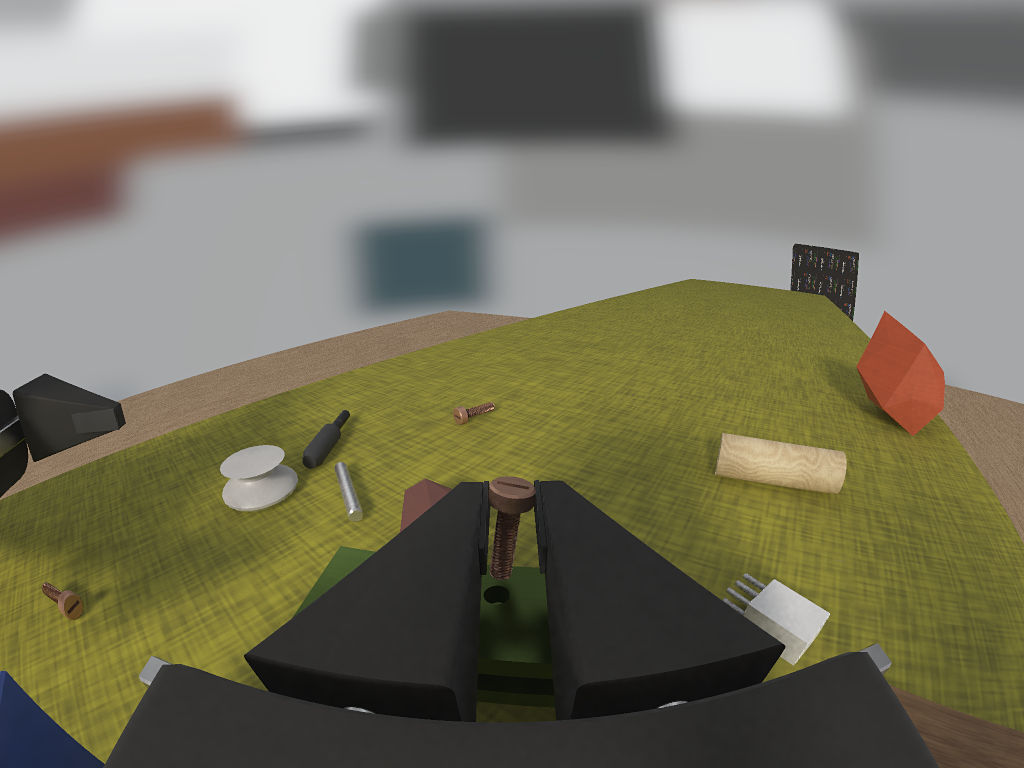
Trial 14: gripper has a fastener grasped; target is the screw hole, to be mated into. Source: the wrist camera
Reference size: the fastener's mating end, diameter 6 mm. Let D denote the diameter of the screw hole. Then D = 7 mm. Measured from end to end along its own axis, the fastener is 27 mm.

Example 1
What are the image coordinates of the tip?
(500, 573)
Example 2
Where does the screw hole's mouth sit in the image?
(496, 594)
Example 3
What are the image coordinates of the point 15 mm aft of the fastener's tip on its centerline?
(506, 528)
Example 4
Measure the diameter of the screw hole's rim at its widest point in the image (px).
26
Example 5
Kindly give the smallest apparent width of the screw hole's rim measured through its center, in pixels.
19
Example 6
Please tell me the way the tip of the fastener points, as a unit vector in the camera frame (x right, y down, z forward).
[-0.12, 0.97, 0.21]
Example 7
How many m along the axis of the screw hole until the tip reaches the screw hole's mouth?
0.0034 m
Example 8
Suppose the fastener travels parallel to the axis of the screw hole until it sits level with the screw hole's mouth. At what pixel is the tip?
(500, 582)
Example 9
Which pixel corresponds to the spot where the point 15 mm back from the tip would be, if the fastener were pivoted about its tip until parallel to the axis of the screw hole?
(497, 531)
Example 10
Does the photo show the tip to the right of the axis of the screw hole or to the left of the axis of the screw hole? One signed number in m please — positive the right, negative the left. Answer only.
0.0013
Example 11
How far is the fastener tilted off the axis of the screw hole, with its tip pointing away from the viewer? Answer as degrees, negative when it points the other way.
-6
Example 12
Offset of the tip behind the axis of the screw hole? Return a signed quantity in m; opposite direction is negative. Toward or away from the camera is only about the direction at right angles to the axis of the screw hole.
0.0046
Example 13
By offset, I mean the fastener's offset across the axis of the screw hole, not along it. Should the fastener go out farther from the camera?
No
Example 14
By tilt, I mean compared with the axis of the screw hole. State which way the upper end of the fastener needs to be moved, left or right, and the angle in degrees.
Left, 9 degrees
